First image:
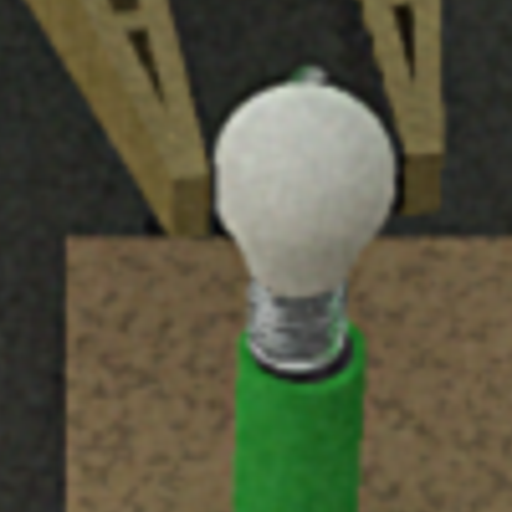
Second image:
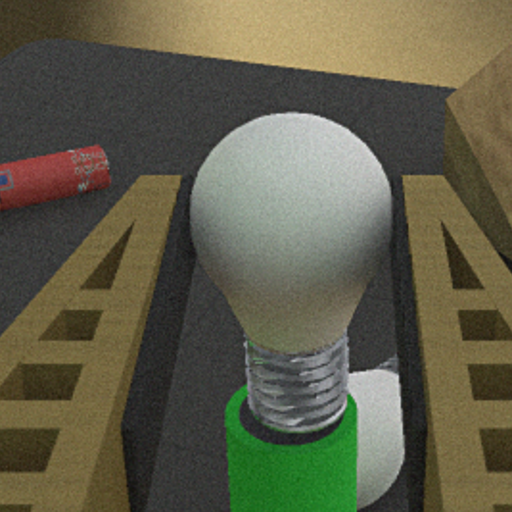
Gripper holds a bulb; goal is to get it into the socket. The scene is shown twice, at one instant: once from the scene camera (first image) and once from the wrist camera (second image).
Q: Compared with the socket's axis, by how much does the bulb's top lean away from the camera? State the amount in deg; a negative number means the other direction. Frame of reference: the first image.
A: 2

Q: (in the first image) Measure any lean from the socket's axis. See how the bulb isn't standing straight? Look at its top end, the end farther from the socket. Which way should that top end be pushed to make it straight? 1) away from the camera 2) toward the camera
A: 2

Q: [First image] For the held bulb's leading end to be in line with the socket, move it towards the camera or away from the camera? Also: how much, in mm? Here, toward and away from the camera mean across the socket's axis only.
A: away, 0.1 mm

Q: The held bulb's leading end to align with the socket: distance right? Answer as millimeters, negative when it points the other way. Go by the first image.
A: 0.9
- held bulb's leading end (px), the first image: (295, 341)
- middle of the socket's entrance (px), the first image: (302, 349)
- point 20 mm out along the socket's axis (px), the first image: (308, 224)
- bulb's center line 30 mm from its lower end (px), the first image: (305, 146)
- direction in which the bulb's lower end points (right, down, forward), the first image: [-0.06, 0.80, 0.59]
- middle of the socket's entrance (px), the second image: (291, 411)
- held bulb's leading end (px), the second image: (298, 402)
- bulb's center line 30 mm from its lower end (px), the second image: (290, 178)
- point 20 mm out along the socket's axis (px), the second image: (287, 266)
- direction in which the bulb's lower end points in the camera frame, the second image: [0.01, 0.84, 0.54]
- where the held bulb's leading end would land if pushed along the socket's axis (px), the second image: (298, 412)
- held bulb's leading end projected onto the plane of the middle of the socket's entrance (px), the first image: (295, 349)
